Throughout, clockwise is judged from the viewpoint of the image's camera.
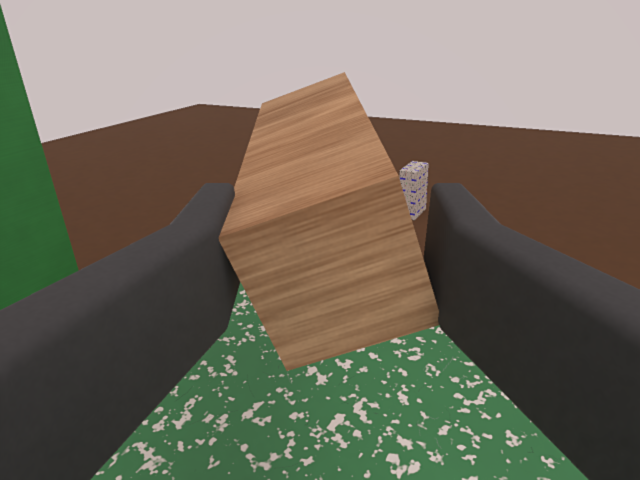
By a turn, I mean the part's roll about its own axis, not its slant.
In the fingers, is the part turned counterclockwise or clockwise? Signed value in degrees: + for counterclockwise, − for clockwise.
20
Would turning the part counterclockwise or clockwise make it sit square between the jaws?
clockwise
